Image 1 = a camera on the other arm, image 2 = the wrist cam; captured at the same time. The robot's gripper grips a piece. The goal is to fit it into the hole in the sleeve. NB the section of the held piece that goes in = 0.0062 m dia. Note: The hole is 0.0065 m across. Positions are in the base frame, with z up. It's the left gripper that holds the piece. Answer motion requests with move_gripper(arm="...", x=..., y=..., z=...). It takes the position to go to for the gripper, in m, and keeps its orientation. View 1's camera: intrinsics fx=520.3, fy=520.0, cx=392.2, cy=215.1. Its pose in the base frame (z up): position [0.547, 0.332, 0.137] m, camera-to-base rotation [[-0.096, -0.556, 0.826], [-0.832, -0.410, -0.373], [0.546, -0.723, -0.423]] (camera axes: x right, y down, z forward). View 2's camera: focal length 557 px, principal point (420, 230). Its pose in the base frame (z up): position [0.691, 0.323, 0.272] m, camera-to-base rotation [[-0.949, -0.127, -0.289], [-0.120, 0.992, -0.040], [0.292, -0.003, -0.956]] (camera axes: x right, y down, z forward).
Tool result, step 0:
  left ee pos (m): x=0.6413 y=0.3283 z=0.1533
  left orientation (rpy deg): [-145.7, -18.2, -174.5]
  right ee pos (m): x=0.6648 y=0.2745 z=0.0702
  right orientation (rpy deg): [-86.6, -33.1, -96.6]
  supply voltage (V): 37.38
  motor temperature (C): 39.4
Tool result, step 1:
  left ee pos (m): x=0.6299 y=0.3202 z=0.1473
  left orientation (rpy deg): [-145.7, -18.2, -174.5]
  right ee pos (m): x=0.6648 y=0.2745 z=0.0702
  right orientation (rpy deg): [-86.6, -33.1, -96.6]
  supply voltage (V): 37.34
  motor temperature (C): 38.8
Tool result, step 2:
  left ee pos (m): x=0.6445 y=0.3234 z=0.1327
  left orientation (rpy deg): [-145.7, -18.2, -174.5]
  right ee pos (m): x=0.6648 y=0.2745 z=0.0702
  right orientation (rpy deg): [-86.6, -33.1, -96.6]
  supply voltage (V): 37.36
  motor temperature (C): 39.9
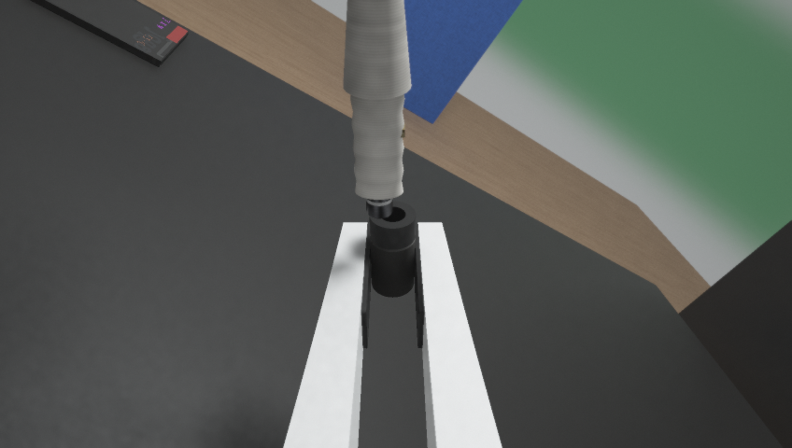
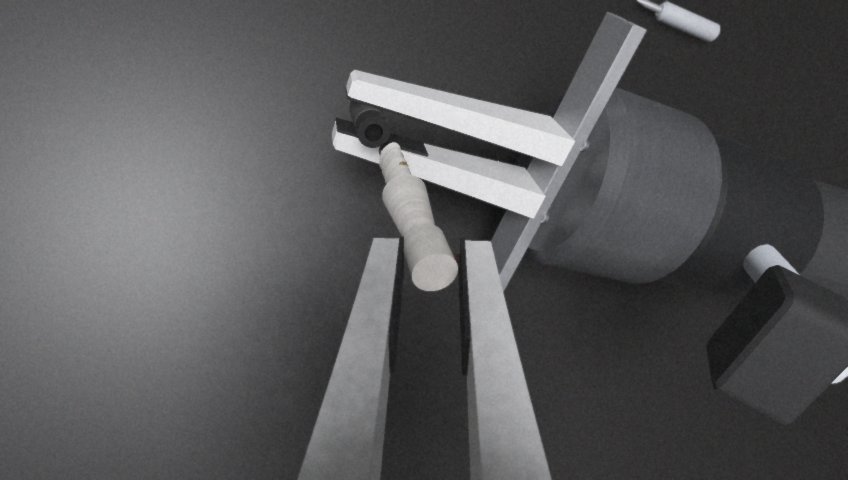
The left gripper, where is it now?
x=0.6445 y=0.3234 z=0.1327
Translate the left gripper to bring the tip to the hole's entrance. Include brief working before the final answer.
Now at x=0.6445 y=0.3234 z=0.1327
Move by x=0.0051 y=-0.0055 z=-0.0018
x: 0.6445 + 0.0051 = 0.6496
y: 0.3234 - 0.0055 = 0.3179
z: 0.1327 - 0.0018 = 0.1309
Answer: move_gripper(arm="left", x=0.6496, y=0.3179, z=0.1309)
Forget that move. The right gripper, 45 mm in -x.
move_gripper(arm="right", x=0.6198, y=0.2745, z=0.0702)
